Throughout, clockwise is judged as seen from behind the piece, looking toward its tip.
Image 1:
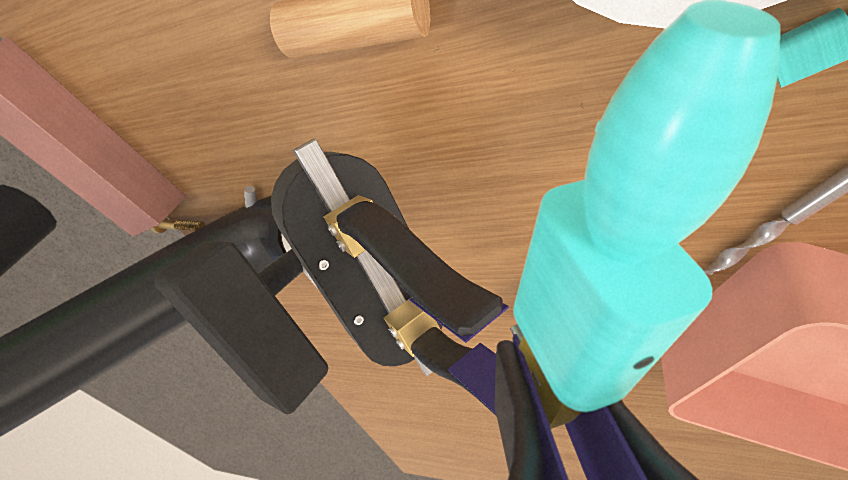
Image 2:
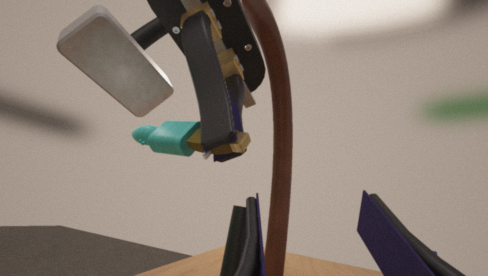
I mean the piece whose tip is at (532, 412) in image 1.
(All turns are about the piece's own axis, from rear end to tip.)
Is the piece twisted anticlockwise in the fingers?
Yes

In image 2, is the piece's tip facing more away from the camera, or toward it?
Toward

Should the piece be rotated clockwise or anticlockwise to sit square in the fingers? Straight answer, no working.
Clockwise
